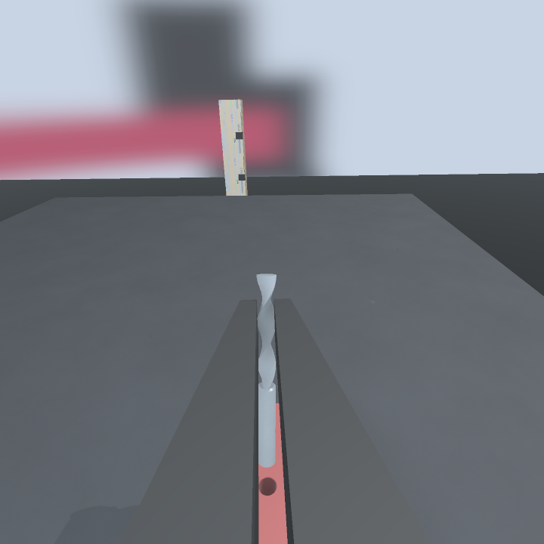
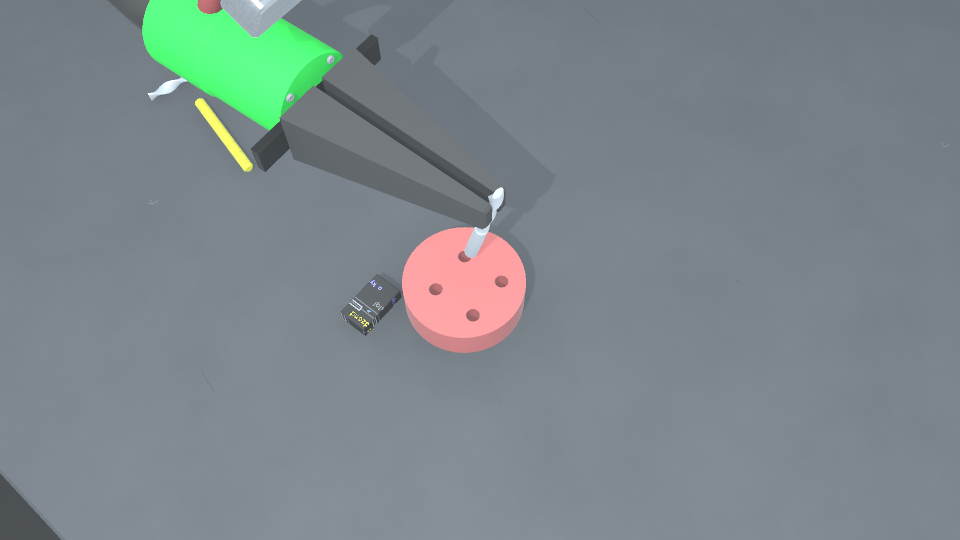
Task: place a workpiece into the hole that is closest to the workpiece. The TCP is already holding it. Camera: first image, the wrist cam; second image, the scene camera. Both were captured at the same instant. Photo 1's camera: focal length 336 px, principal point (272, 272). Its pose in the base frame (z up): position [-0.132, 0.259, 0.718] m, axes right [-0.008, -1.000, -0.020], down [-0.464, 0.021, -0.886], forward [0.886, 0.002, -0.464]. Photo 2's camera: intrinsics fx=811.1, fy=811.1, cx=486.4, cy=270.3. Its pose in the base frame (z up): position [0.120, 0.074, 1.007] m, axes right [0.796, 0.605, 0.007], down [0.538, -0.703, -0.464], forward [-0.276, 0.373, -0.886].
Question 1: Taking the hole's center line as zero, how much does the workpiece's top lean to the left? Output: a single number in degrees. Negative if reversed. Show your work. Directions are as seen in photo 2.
Bottom at (470, 252)
50 mm back along its center line: (484, 222)
If it were straight, that would be at (469, 209)
The difference has a component of 14.3 px to the right
At about 1.77 px/mm, that's 14.3 / 1.77 = 8.1 mm
Its top leans asin(8.1 / 50) = 9° that way, so its bottom points to the left
=> -9
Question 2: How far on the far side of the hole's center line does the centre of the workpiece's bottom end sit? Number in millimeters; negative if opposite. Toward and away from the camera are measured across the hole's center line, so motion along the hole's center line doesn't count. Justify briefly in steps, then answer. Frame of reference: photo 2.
Photo 2: bottom at (470, 252), hole at (464, 256)
Photo 1: bottom at (266, 461), hole at (267, 486)
Let g be the gap along the axis, d the offset away from photo 2's camera, and s the offset to the right in photo 2
s ≈ 3.8 mm
In photo 2 it looks 2.4 mm out along the axis: 0.48 g + 0.88 d - 0.01 s = 2.4
In photo 1 it looks 9.6 mm out along the axis: 0.5 g - 0.52 d + 0.7 s = 9.6
Solving: g = 10.7 mm, d = -3.1 mm
=> -3.1
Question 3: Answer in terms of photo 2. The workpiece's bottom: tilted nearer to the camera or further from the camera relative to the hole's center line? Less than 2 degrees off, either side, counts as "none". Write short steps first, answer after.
Bottom at (470, 252)
50 mm back along its center line: (484, 222)
If it were straight, that would be at (469, 209)
The difference has a component of 12.3 px nearer to the camera
At about 1.51 px/mm, that's 12.3 / 1.51 = 8.1 mm
Its top leans asin(8.1 / 50) = 9° that way, so its bottom points further from the camera
=> Further
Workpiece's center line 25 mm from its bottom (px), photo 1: (266, 416)
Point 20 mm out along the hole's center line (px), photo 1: (266, 459)
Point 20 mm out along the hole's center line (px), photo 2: (464, 240)
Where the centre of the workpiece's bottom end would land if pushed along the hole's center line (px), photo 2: (470, 260)
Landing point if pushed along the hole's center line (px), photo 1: (267, 475)
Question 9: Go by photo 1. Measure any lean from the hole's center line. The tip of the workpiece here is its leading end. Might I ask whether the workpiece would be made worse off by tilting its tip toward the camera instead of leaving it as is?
Yes
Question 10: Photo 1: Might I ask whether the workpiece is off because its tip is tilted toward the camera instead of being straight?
Yes
